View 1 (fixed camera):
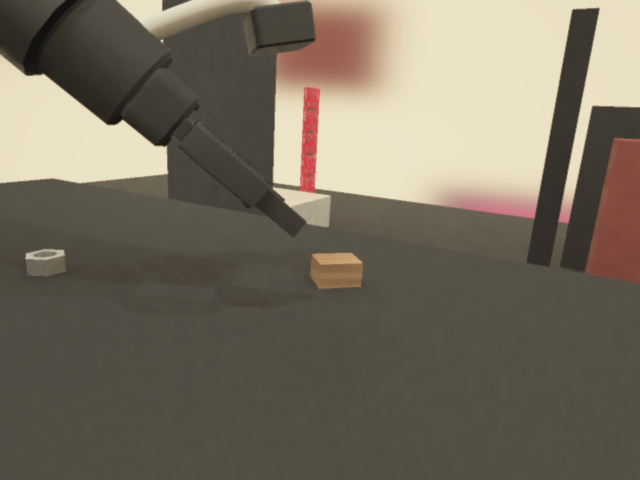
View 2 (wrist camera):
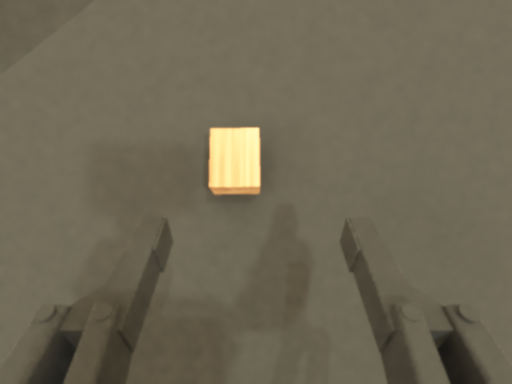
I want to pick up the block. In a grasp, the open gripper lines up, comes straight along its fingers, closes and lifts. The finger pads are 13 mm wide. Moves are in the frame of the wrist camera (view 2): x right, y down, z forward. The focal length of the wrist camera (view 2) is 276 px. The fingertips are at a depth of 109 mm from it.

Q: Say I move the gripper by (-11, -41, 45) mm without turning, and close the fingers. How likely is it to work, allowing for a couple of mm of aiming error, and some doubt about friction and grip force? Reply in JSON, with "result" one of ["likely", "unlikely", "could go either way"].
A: {"result": "could go either way"}

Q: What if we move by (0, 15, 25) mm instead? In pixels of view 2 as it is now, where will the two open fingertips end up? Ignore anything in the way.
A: (185, 253) and (325, 253)

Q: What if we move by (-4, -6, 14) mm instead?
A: (170, 211) and (322, 211)

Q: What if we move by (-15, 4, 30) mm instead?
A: (159, 229) and (294, 229)

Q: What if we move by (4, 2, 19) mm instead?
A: (191, 229) and (338, 229)

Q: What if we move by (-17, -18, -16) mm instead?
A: (106, 182) and (308, 182)

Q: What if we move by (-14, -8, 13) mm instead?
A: (147, 208) and (301, 208)

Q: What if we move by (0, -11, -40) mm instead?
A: (121, 209) and (392, 209)

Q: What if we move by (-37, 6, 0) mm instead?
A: (76, 245) and (248, 245)
